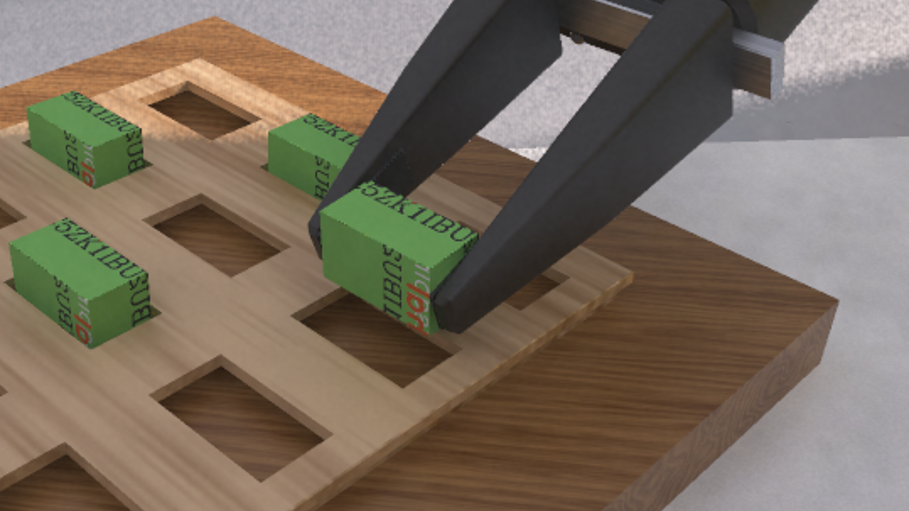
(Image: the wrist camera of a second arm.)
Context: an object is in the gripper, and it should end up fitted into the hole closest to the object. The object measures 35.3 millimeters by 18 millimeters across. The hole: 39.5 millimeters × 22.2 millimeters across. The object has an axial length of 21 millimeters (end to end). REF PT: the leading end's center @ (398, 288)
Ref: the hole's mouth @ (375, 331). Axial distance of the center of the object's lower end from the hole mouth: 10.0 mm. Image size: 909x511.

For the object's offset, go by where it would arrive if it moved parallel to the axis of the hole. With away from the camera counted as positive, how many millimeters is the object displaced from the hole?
5.3 mm

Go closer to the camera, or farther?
Closer.

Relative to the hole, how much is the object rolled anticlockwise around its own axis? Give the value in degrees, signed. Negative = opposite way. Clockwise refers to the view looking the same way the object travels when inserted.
1

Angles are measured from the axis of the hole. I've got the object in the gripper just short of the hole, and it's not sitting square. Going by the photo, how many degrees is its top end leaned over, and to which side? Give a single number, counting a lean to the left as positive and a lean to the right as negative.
3°

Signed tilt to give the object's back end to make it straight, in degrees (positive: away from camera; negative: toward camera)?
+4°

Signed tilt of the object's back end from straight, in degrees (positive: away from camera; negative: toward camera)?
-4°
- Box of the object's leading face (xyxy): [323, 244, 476, 337]
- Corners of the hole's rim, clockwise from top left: (289, 315), (350, 281), (463, 348), (402, 388)
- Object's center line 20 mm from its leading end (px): (398, 224)
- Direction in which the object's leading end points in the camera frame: [0.04, 0.80, 0.59]
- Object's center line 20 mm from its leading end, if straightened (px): (402, 221)
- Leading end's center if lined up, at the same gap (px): (376, 300)
